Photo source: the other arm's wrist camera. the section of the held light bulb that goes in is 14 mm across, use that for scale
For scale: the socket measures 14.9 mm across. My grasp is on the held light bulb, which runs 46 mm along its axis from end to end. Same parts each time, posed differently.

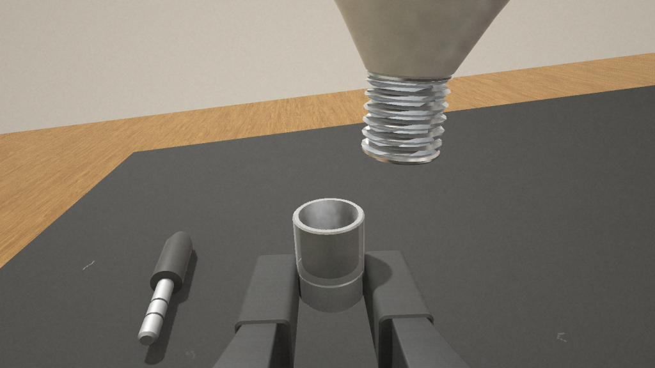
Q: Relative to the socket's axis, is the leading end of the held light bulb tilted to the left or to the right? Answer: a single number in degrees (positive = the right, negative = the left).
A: -3.6
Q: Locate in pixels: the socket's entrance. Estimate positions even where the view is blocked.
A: (328, 213)
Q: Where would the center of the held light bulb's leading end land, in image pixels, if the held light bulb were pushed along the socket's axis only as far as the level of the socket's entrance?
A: (395, 258)

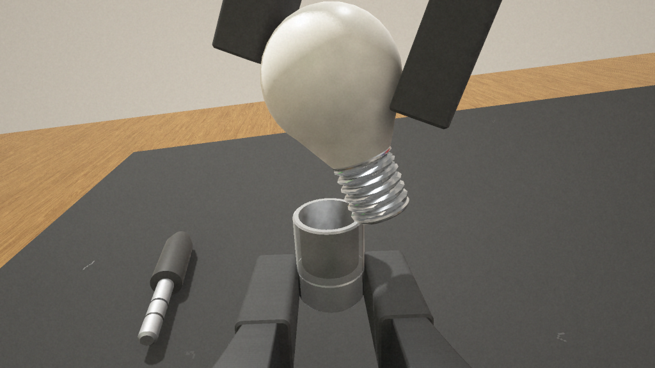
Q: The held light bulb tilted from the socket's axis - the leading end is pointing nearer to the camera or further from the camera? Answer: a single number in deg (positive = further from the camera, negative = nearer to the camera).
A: -7.4
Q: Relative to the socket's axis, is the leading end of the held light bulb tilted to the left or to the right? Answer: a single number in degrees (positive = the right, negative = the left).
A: +20.0
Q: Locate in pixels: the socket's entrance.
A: (328, 213)
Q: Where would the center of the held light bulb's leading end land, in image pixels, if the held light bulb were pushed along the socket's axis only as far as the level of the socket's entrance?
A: (381, 224)

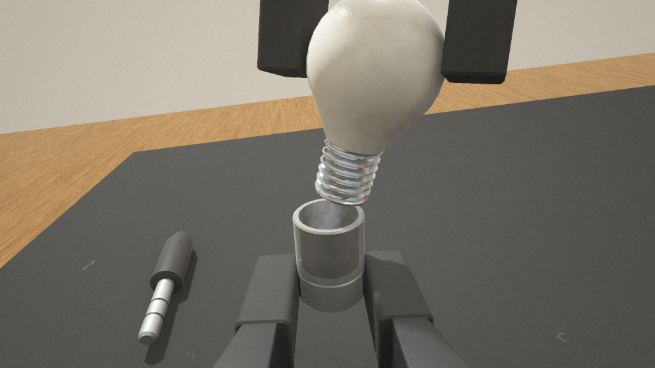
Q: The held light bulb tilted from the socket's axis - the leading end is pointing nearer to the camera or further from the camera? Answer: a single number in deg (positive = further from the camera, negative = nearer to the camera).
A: +2.6
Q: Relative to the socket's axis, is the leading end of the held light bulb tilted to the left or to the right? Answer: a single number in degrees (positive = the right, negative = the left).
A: -14.5
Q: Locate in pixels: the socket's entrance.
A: (328, 213)
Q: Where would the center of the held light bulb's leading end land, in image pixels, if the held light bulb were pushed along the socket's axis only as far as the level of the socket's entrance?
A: (341, 208)

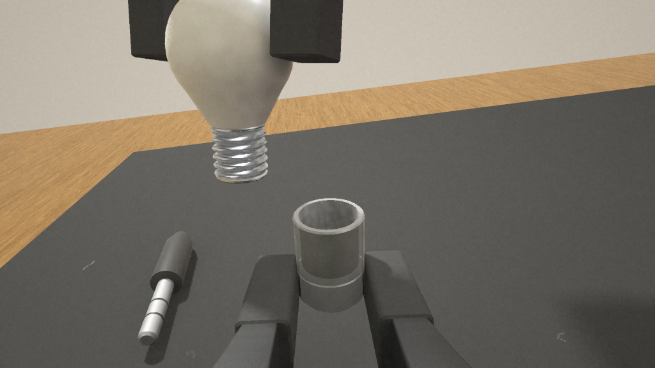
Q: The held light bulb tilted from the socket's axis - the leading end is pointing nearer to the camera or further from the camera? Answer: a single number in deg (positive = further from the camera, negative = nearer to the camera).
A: -3.3
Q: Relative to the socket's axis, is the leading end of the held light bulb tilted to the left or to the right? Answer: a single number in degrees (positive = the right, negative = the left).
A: -3.0
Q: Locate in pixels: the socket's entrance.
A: (328, 213)
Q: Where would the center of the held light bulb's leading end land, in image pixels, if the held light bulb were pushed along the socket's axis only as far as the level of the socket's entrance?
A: (245, 198)

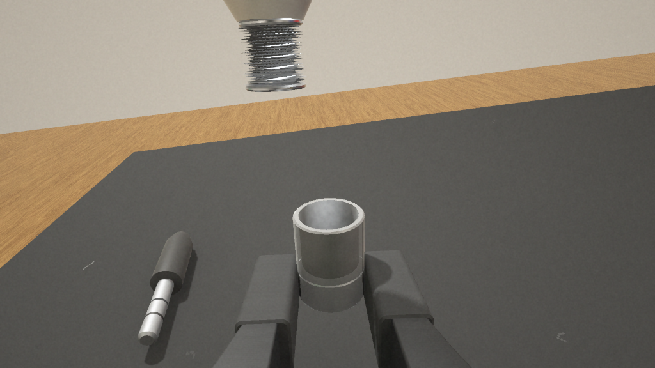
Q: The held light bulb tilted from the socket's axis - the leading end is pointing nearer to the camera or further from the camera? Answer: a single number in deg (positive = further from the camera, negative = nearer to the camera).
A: -4.8
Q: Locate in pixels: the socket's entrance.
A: (328, 213)
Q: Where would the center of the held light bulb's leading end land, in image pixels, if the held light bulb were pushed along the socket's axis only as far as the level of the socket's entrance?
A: (287, 208)
